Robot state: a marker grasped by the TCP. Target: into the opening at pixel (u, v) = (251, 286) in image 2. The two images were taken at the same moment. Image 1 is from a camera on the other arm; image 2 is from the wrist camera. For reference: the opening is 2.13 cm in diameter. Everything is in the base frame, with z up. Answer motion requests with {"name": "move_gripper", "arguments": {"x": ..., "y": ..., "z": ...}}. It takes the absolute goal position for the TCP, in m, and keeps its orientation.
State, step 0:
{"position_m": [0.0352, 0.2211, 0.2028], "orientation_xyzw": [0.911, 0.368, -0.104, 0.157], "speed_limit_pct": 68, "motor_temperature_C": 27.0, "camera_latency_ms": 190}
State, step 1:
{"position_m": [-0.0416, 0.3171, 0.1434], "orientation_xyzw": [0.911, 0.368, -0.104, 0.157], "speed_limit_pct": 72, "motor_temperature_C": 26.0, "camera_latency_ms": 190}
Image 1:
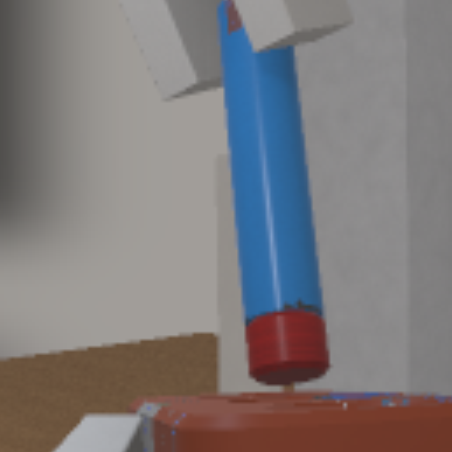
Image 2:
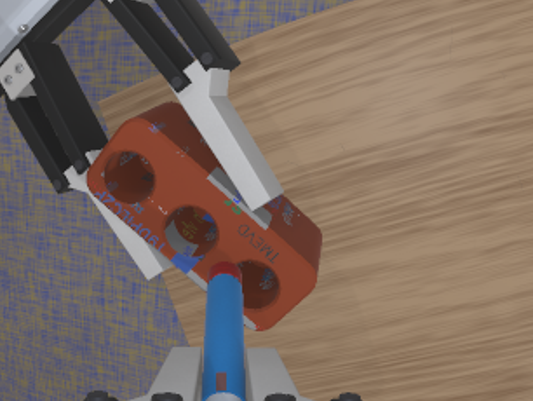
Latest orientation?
[0.911, 0.368, -0.104, 0.157]
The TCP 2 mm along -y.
{"name": "move_gripper", "arguments": {"x": -0.0416, "y": 0.3151, "z": 0.1434}}
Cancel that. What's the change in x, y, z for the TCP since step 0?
[-0.0768, 0.0960, -0.0594]
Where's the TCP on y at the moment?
0.3171
